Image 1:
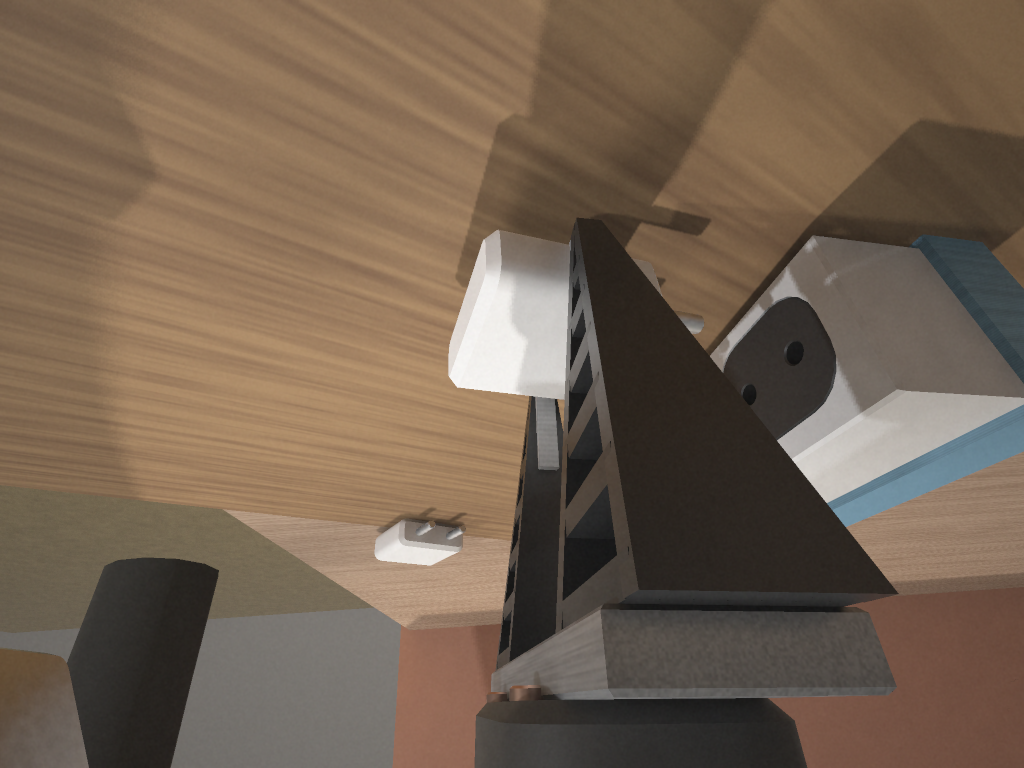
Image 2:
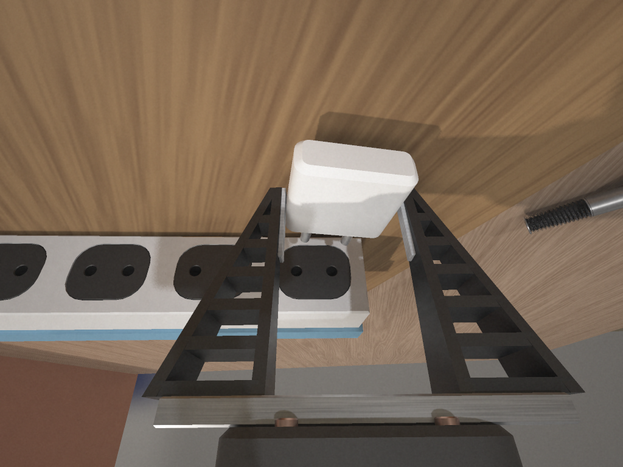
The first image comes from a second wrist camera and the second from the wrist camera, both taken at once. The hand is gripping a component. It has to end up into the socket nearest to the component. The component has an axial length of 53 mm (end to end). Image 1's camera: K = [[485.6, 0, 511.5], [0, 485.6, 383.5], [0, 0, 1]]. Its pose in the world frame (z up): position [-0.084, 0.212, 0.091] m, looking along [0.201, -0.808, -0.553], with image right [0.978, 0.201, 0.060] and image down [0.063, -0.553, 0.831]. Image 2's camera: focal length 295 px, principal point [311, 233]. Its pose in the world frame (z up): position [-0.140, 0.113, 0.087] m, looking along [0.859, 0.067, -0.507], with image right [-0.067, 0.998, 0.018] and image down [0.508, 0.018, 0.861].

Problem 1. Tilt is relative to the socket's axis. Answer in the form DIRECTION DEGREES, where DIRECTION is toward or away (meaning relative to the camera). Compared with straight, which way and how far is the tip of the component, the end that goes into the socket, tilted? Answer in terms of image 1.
away 5
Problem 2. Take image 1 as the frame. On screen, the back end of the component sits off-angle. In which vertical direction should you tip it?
Down
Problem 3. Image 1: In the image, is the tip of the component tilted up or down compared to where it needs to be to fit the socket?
down
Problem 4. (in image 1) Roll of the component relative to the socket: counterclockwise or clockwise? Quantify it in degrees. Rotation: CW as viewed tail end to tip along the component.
Clockwise, 1°
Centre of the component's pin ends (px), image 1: [676, 349]
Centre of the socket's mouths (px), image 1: [769, 375]
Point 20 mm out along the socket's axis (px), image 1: [699, 370]
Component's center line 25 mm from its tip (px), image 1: [584, 334]
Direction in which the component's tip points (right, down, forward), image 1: [0.95, 0.12, 0.28]
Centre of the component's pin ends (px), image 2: [324, 240]
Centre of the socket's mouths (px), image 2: [314, 270]
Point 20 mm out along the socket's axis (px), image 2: [316, 254]
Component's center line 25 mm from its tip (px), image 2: [337, 209]
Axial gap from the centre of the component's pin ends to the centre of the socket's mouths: 27.0 mm
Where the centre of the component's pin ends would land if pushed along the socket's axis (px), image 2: [320, 264]
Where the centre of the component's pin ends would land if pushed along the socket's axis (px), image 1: [772, 355]
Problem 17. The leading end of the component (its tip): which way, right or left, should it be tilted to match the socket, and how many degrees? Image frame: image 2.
Right, 7°
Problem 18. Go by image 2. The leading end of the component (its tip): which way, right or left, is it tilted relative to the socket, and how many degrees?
Left, 7°
